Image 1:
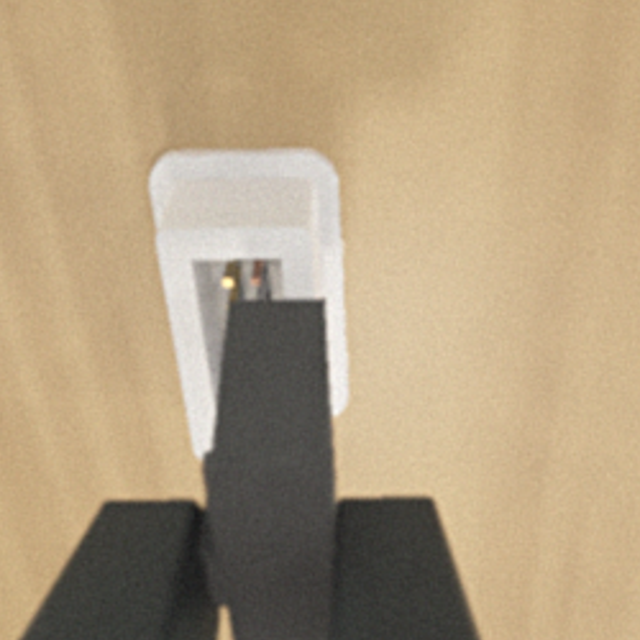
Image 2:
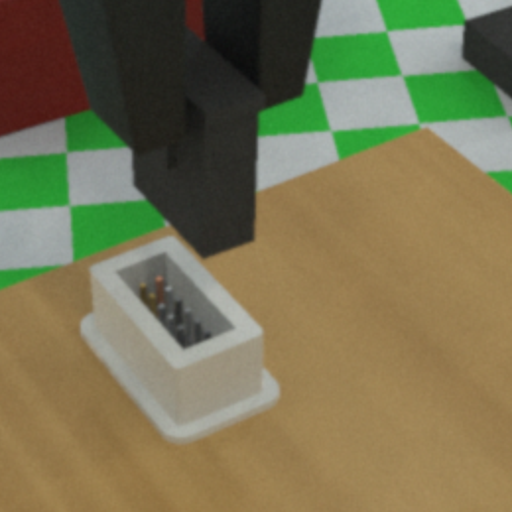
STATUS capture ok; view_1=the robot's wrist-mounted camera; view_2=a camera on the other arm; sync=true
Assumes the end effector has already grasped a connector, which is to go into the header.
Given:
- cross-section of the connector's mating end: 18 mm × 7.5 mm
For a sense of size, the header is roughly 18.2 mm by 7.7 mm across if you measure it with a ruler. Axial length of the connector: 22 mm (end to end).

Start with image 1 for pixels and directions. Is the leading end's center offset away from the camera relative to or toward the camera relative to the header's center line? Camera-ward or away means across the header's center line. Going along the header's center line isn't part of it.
Toward
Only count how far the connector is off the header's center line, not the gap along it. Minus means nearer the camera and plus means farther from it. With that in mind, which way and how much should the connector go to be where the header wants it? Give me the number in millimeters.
+3 mm
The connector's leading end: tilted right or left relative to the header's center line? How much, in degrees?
2° left
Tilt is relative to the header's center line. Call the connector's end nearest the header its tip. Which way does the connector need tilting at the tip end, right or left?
Right
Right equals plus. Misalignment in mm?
4 mm
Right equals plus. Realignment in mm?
-4 mm
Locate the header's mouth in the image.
(247, 354)
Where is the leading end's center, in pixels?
(286, 397)
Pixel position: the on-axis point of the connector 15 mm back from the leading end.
(282, 513)
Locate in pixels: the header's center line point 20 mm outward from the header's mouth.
(225, 490)
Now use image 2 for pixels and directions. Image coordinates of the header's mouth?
(174, 299)
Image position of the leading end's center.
(192, 214)
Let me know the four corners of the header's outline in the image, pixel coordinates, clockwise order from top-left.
(114, 271), (165, 251), (236, 328), (183, 350)
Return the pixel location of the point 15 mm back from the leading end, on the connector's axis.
(192, 116)
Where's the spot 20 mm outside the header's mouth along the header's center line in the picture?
(167, 175)
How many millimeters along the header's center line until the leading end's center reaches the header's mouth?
11 mm
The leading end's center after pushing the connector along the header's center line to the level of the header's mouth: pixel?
(194, 277)
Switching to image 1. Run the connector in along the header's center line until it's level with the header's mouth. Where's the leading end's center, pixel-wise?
(294, 331)
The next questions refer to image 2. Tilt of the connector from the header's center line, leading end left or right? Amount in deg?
2° left
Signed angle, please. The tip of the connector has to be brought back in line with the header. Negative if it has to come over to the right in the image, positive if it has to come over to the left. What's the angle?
-2°
